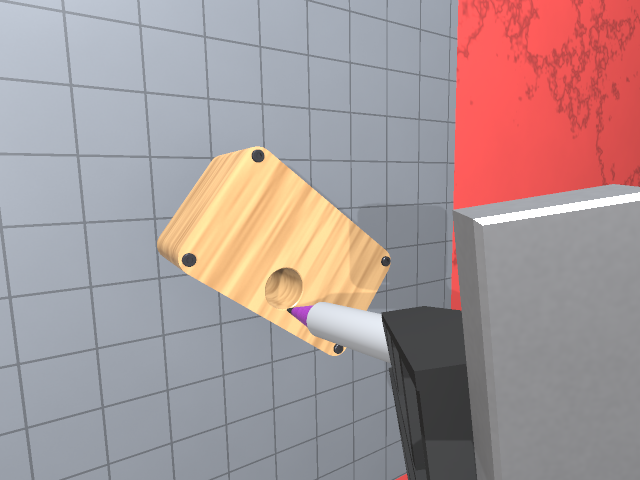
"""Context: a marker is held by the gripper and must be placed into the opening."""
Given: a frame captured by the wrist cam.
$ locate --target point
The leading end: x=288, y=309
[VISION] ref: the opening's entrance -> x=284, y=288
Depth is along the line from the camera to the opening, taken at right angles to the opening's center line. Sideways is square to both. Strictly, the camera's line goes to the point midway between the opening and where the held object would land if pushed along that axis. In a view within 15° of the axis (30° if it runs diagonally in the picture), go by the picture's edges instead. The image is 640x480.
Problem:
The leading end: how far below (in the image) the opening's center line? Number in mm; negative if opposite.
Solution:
8.5
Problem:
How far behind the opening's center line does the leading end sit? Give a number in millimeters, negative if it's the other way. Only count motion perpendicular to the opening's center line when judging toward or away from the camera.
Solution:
6.1
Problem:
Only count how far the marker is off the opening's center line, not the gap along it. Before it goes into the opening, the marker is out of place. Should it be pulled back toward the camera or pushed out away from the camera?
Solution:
Pulled back
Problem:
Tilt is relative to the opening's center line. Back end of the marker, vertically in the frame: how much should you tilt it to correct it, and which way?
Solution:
6°, down
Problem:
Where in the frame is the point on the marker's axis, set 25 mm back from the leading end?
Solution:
x=314, y=317
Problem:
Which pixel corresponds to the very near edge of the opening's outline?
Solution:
x=268, y=280
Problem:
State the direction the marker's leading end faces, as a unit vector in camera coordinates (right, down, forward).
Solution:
[-0.54, 0.01, 0.84]
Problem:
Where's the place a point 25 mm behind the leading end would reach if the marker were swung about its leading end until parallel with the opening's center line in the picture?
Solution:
x=313, y=323
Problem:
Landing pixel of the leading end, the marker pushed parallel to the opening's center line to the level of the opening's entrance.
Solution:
x=286, y=309
